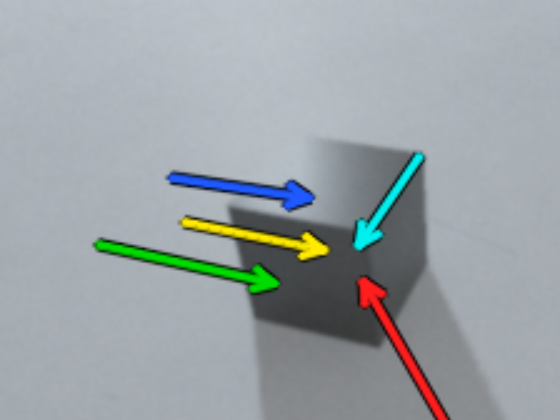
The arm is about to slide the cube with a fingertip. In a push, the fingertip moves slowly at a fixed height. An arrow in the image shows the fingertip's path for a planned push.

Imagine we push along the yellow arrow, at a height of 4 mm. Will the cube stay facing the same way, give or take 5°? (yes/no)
no
